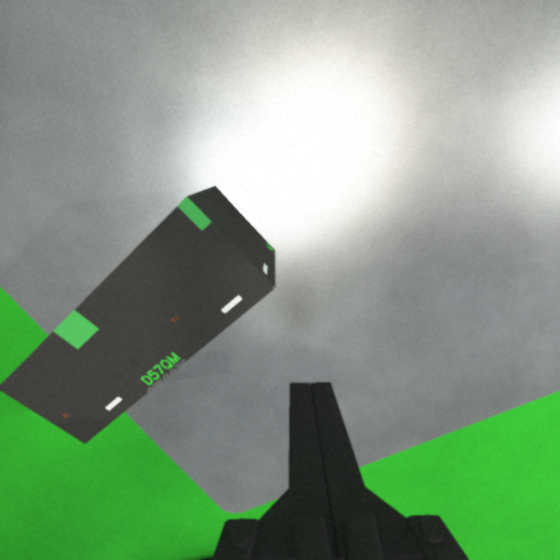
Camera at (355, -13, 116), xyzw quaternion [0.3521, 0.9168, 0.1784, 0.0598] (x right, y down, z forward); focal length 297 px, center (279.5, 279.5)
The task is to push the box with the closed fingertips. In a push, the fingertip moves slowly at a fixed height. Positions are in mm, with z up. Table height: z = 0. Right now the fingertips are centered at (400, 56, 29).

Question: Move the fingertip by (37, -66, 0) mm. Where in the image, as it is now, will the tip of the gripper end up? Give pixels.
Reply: (99, 340)

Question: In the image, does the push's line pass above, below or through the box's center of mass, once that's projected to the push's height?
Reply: Below it

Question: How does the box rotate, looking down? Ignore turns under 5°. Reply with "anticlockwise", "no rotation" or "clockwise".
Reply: clockwise

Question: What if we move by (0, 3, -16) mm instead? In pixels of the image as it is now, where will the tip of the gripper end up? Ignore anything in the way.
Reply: (309, 370)
